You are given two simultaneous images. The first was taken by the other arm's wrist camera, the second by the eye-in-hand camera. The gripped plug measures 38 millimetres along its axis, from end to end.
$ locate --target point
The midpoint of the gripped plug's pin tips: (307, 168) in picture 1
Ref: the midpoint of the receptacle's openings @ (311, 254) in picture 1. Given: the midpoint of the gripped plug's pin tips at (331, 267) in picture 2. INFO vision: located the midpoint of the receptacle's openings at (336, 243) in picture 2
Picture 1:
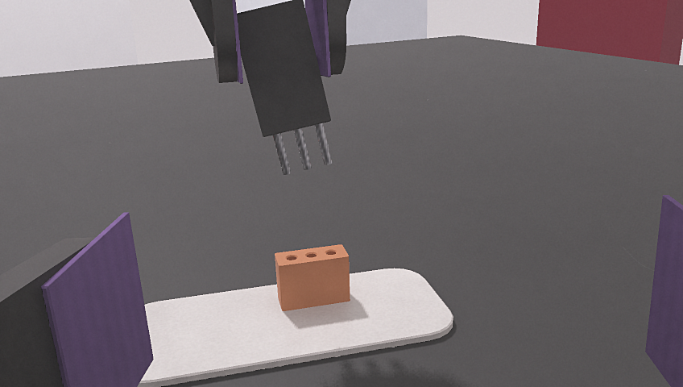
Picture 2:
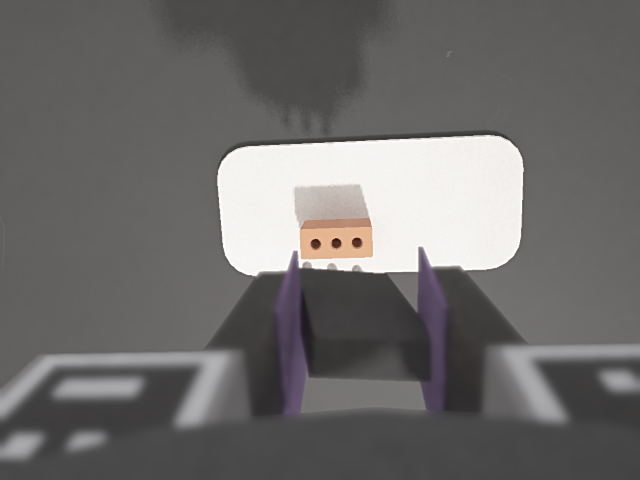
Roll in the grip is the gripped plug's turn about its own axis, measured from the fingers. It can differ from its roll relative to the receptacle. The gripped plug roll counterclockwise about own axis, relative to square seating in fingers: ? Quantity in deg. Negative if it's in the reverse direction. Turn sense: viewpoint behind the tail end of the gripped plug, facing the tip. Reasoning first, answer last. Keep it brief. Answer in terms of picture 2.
Across its tip, its midline runs from (302, 265) to (360, 269)
Square in the fingers, that would run from (302, 270) to (361, 265)
So it's rolled about 9° clockwise
Final answer: -9

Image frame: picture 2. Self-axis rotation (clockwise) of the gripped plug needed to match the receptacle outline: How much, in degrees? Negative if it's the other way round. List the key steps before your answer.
Across its tip, its midline runs from (302, 265) to (360, 269)
Matched to the receptacle, that would run from (302, 270) to (361, 265)
So it's rolled about 9° clockwise
Final answer: -9

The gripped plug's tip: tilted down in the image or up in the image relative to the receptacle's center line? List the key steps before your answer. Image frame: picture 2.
Tip at (331, 267)
30 mm back along its center line: (361, 331)
If it were straight, that would be at (323, 322)
The difference has a component of 9.4 px down in the image
At about 6.56 px/mm, that's 9.4 / 6.56 = 1.4 mm
Its tail end leans asin(1.4 / 30) = 3° that way, so its tip points up in the image
Final answer: up
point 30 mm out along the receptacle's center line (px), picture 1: (305, 139)
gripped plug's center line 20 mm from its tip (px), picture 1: (287, 87)
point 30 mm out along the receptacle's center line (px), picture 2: (331, 278)
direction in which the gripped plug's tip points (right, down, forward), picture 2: [-0.12, -0.26, 0.96]
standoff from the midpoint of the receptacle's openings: 22.9 mm
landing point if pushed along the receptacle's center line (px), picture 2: (335, 243)
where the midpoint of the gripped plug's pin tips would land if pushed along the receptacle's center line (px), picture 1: (312, 254)
